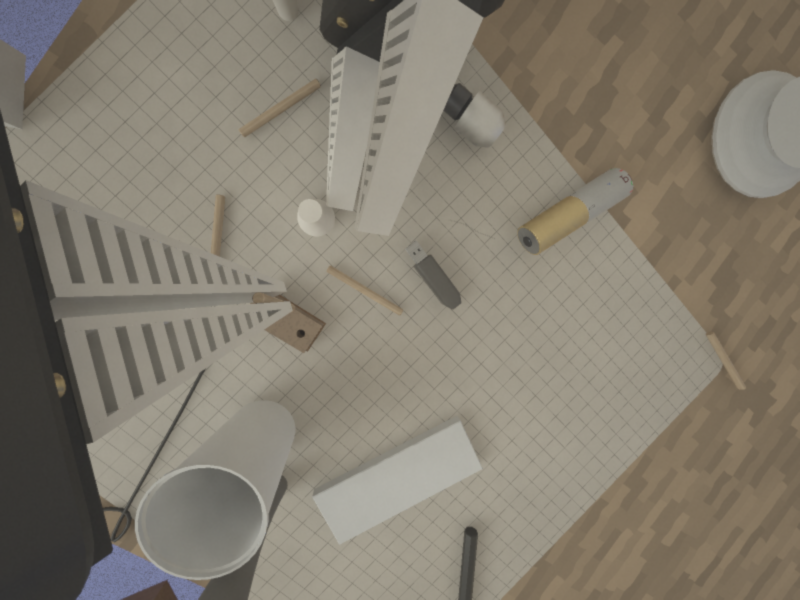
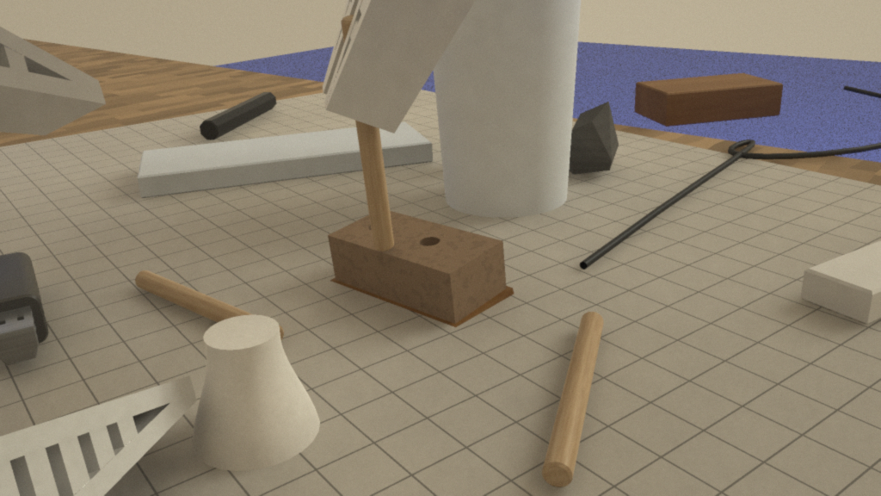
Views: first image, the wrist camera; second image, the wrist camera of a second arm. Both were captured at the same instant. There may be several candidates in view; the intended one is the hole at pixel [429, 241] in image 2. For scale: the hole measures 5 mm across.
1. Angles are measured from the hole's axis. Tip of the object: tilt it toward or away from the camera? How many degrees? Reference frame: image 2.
Toward, 7°
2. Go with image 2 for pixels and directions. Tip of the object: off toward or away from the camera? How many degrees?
Away, 7°
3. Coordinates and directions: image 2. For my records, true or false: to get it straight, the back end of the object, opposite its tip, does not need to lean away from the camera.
False
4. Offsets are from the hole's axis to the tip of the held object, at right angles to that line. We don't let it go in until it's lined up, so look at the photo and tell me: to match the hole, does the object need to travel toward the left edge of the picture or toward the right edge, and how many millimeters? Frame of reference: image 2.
Toward the right edge, 11 mm
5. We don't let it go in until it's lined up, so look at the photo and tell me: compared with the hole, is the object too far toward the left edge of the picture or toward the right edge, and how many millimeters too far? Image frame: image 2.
Toward the left edge, 11 mm
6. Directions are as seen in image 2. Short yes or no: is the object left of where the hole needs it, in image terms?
Yes
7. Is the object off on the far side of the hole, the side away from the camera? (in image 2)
No
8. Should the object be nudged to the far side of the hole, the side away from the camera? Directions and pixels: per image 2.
Yes
